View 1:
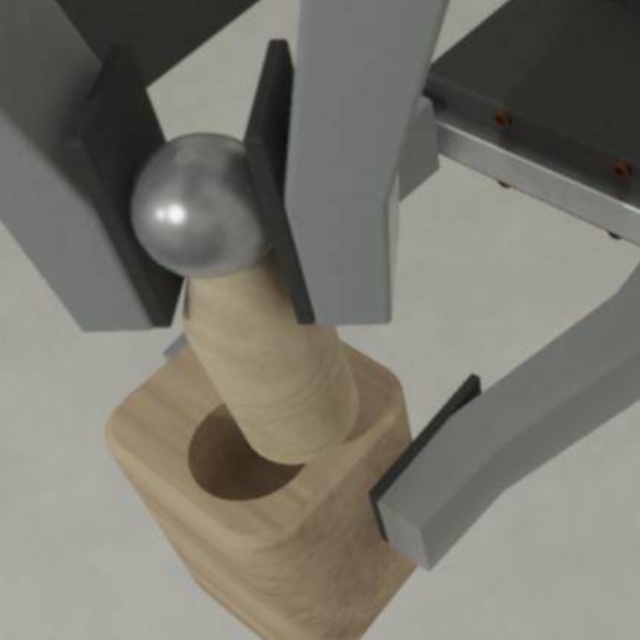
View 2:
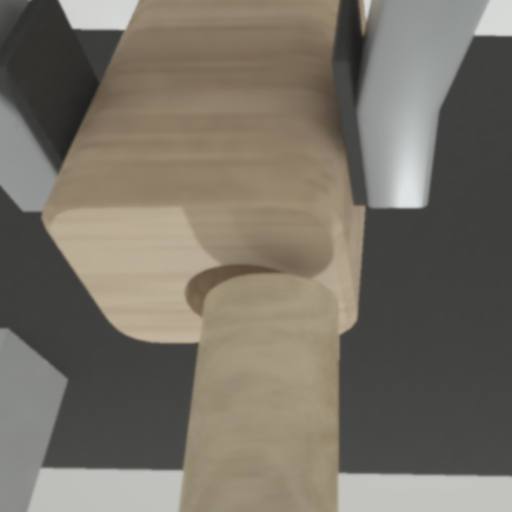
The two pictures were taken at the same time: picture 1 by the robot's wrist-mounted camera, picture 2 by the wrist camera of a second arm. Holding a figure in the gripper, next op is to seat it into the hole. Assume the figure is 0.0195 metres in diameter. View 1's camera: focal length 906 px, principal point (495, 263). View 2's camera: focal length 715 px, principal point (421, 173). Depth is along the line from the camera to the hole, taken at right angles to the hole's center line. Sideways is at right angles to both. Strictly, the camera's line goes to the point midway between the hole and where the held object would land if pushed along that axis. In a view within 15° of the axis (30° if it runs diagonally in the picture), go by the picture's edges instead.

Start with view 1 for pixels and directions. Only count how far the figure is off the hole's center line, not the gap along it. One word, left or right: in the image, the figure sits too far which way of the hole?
right
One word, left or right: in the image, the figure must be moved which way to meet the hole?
left
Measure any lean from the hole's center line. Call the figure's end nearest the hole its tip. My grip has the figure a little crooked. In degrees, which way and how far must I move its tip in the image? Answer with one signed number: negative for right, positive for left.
3°
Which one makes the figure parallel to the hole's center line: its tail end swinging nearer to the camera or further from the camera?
further
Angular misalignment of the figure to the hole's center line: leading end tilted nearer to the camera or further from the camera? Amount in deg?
further, 6°
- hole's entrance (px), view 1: (251, 443)
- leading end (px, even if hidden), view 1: (301, 410)
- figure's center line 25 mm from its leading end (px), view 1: (265, 332)
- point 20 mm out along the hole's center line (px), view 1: (221, 374)
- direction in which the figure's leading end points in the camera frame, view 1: [0.03, 0.58, 0.81]
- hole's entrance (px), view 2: (252, 301)
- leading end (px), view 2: (272, 302)
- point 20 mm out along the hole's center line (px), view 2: (229, 423)
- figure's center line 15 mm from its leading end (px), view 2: (266, 403)
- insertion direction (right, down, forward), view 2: [0.00, -0.75, 0.67]
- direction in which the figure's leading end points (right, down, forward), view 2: [-0.07, -0.80, 0.59]
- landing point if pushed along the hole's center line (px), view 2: (277, 274)
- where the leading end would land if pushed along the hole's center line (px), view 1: (306, 427)
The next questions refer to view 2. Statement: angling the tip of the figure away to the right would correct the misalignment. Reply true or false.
true
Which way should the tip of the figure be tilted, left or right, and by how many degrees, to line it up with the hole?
Right, 5 degrees
